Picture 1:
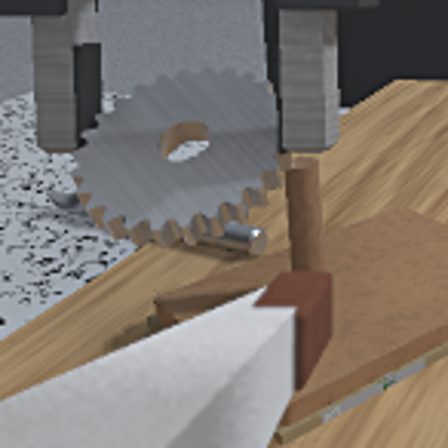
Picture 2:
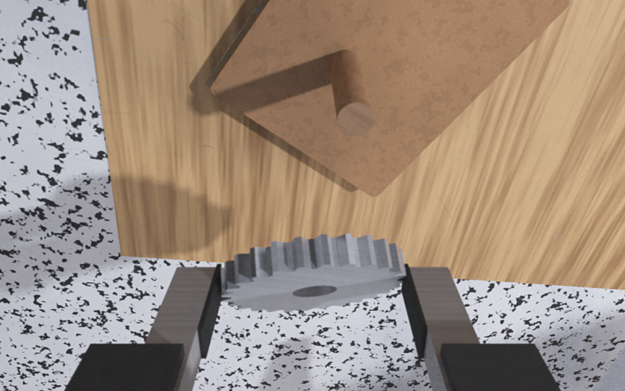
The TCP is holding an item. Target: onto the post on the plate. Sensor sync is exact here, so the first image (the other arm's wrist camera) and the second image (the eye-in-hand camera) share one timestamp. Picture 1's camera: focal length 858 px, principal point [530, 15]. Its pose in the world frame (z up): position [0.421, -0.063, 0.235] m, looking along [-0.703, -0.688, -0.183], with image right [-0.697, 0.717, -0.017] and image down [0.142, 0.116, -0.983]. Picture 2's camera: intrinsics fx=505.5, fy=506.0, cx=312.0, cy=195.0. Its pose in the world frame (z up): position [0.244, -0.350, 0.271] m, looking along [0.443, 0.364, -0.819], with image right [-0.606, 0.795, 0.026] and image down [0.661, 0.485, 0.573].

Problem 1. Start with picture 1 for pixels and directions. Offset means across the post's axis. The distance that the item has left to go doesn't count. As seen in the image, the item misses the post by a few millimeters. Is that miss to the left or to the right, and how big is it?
To the left, 30.0 mm

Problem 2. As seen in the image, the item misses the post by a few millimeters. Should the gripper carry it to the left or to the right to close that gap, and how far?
To the right, 30.0 mm

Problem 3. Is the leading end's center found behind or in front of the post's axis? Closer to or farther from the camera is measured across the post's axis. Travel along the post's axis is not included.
in front

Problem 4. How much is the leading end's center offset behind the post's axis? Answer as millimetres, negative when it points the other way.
-31.6

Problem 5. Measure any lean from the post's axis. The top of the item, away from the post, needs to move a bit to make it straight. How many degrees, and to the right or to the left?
9° to the right

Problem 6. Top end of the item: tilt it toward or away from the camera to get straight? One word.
away

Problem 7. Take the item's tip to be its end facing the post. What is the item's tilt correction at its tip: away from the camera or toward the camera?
The tip needs 30° toward the camera.
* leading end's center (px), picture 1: [192, 159]
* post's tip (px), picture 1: [301, 162]
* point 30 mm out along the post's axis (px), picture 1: [294, 70]
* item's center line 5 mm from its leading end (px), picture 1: [187, 148]
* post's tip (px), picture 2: [355, 120]
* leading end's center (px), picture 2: [311, 265]
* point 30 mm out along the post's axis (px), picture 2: [367, 176]
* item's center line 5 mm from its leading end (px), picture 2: [313, 281]
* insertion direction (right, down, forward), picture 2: [-0.03, -0.57, 0.82]
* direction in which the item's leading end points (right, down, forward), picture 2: [-0.11, -0.91, 0.40]
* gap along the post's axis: 15.6 mm
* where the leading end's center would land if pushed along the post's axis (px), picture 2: [310, 233]
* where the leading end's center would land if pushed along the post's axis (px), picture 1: [197, 214]

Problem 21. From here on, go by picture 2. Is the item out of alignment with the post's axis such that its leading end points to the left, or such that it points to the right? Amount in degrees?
2° left

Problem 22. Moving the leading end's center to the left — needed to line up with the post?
no

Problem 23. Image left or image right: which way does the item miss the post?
Image left
